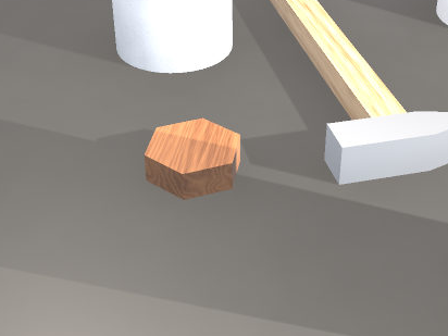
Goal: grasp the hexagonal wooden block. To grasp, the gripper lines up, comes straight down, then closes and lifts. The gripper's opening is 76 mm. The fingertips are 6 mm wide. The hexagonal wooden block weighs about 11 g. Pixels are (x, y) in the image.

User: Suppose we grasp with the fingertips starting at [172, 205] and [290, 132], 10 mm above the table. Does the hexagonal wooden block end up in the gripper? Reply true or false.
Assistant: false
